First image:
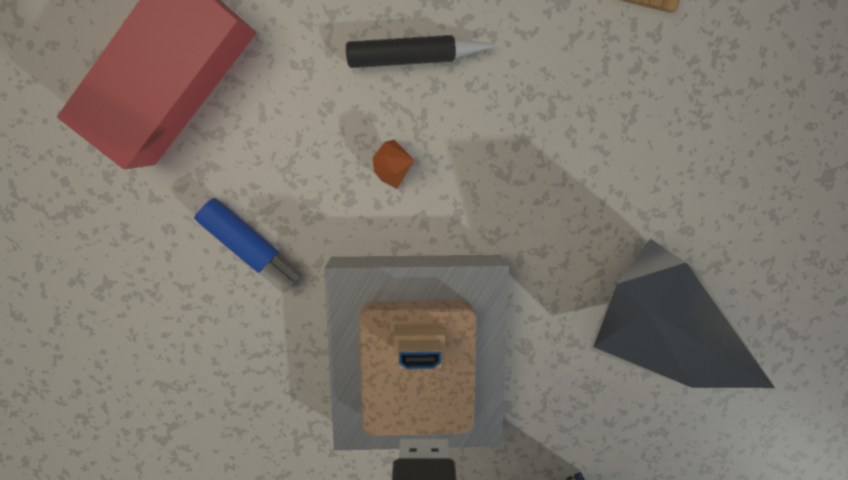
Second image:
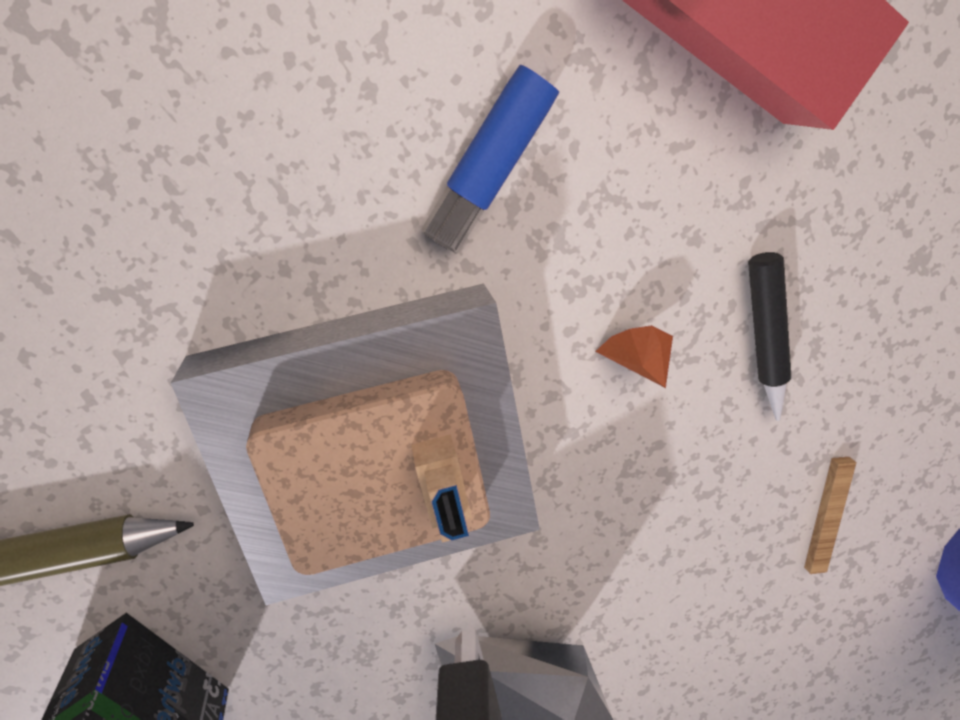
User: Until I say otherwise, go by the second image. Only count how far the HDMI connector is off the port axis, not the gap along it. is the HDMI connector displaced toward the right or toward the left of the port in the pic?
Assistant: toward the left
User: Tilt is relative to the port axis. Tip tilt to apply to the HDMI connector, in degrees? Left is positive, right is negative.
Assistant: +10°
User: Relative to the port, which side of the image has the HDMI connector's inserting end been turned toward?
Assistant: Right
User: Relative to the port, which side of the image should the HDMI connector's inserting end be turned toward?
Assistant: Left
